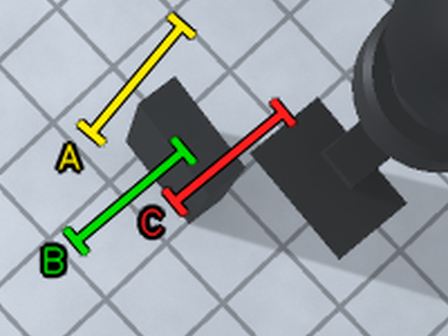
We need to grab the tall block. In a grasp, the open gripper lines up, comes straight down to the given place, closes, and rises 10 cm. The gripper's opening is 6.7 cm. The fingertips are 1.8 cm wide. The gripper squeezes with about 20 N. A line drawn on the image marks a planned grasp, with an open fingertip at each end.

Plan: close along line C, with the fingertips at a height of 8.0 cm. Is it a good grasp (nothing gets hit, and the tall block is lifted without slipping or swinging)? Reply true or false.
true
